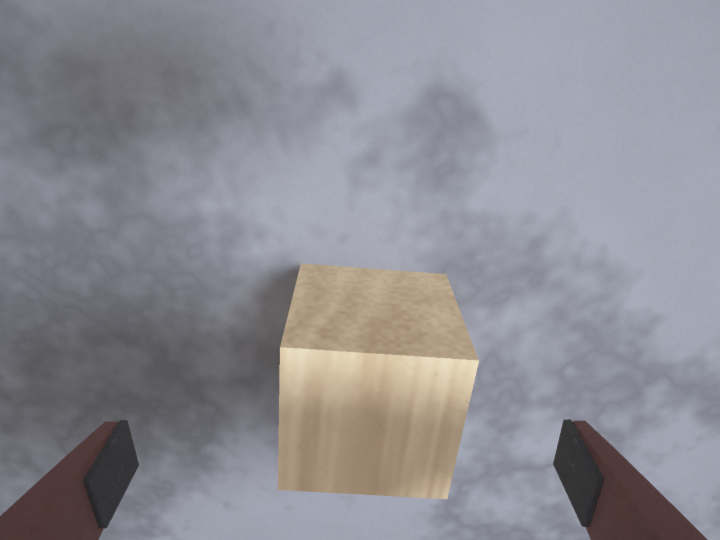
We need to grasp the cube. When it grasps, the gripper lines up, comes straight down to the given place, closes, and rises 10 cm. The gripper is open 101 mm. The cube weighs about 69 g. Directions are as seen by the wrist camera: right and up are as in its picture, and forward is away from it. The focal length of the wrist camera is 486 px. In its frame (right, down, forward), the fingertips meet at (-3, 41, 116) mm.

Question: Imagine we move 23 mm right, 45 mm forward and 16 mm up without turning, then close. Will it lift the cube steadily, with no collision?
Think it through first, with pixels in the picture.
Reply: Open fingertips: (267, 347) and (572, 346)
Their height above the table: 12 mm
Way in: clear.
The fingers overlap it by 37 mm from their tips.
Width at the pads: 48 mm
Once gripped, the pads press on it head-on.
Weight: about 69 g
Center of mass: (368, 373), 2 mm horizontally from the middle of where it's gripped
The pads can hold that.
Answer: Yes.
